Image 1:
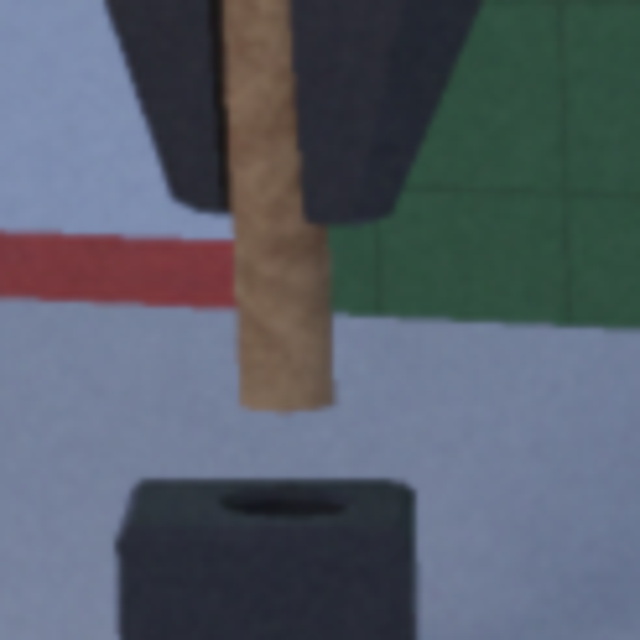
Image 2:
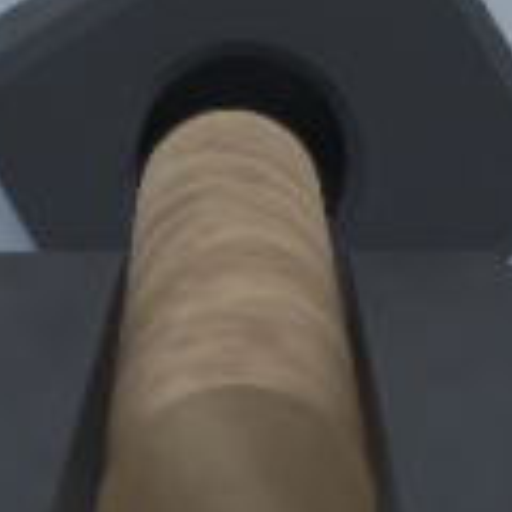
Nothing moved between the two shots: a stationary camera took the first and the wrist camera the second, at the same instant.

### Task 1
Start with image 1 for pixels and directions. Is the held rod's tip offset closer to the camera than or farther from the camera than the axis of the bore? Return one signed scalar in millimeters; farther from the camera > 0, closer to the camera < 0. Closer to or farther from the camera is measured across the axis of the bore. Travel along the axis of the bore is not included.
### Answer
-1
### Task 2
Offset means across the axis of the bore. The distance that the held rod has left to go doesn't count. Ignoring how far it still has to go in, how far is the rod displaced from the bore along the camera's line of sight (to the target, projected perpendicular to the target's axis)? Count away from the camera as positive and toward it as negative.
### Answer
-1 mm
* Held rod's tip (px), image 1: (287, 403)
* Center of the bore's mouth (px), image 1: (288, 502)
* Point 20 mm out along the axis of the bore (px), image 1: (282, 313)
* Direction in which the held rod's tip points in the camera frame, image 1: [0.05, 1.00, 0.04]
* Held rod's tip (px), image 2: (229, 204)
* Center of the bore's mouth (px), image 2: (241, 168)
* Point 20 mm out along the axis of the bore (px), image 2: (241, 265)
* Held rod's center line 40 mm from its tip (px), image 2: (236, 487)
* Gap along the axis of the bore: 11 mm
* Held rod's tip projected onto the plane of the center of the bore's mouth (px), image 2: (230, 157)
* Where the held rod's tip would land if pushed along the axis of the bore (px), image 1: (290, 503)
